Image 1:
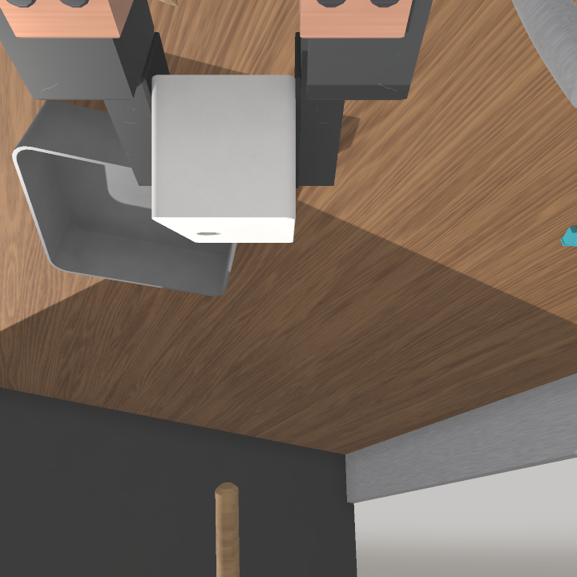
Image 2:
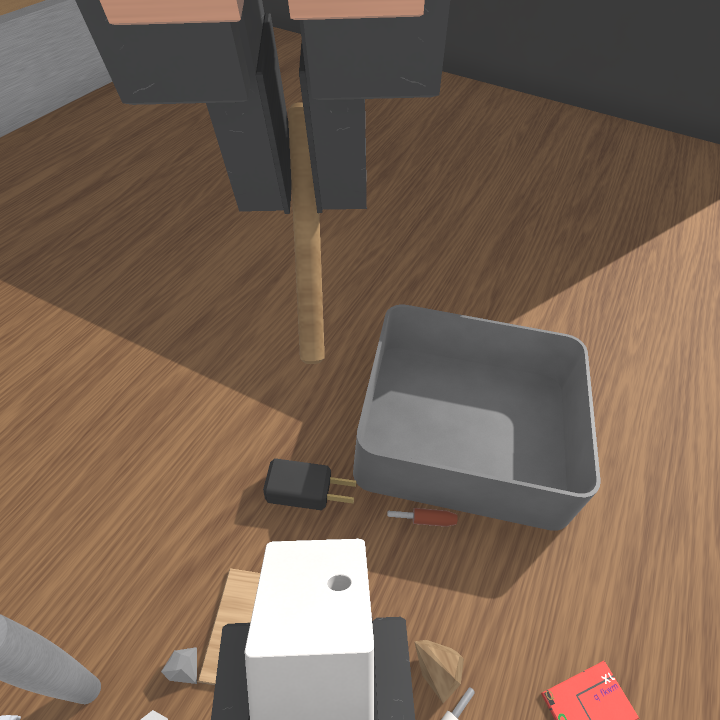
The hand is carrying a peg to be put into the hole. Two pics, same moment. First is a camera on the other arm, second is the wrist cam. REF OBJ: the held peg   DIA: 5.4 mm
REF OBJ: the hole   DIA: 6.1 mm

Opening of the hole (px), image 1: (210, 234)
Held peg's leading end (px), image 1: (226, 485)
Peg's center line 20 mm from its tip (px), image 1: (227, 569)
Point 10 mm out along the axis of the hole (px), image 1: (210, 274)
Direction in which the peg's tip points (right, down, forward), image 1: [-0.01, -1.00, -0.02]
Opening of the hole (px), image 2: (338, 582)
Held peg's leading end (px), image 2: (312, 362)
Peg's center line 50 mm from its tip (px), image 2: (302, 116)
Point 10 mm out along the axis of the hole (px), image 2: (338, 548)
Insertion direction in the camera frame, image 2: [0.01, 0.96, 0.27]
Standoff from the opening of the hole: 60.3 mm
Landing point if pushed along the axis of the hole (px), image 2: (320, 593)
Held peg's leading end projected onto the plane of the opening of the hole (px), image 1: (227, 231)
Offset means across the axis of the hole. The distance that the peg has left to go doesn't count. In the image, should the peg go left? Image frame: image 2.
No
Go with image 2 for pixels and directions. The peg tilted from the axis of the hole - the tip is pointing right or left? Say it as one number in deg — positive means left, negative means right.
-1
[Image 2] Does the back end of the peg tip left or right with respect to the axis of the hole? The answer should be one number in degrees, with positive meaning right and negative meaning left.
-1
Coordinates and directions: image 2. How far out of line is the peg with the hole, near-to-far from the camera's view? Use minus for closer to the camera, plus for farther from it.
-3.7 mm
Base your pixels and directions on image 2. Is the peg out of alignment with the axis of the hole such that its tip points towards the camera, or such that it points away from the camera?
Towards
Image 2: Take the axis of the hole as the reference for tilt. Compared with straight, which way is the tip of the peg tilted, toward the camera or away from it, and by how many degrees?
Toward the camera, 2°
